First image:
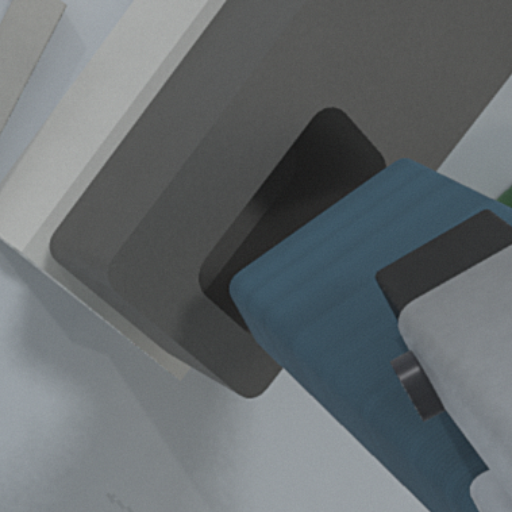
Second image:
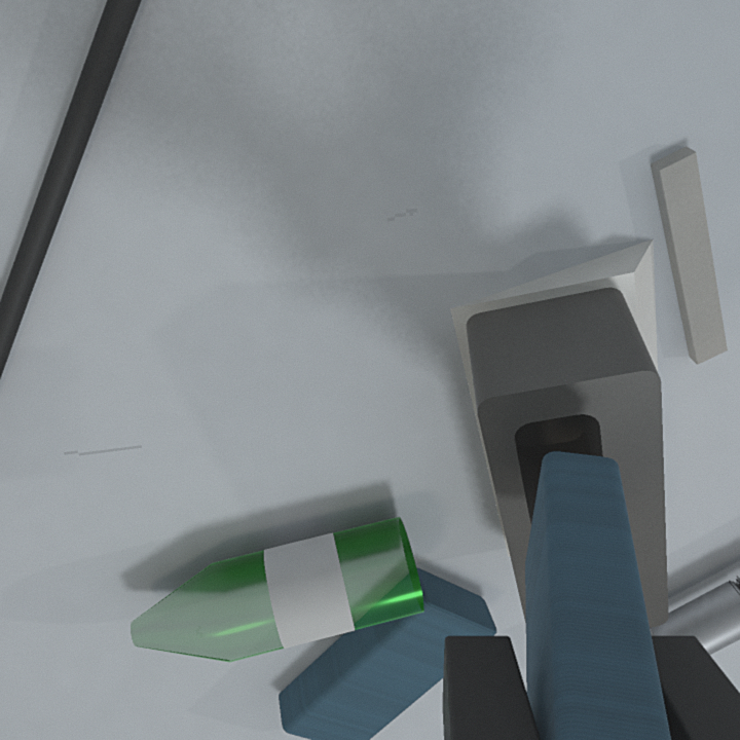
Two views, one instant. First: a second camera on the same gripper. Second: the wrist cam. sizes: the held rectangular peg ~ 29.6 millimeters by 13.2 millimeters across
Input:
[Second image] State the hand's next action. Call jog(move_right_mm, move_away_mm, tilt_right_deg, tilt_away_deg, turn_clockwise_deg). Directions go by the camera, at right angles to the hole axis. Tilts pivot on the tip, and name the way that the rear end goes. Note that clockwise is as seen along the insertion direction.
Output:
jog(0.6, 2.6, 5, 10, -15)
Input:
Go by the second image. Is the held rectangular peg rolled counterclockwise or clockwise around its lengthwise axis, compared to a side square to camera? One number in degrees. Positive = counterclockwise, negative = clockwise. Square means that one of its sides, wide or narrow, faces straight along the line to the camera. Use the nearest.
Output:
-12
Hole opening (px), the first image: x=294, y=224
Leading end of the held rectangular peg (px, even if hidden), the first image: x=331, y=254
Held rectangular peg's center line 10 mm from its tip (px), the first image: x=369, y=281
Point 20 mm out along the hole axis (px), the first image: x=373, y=242
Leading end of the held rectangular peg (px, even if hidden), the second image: x=569, y=516
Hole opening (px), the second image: x=563, y=477
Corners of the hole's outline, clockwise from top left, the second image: x=511, y=425, x=598, y=411, x=609, y=523, x=532, y=534
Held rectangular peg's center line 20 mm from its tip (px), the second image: x=576, y=597
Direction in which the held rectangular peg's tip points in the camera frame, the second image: [0.18, -0.49, 0.86]
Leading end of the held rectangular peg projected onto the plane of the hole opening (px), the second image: x=558, y=468
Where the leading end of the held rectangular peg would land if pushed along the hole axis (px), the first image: x=286, y=242
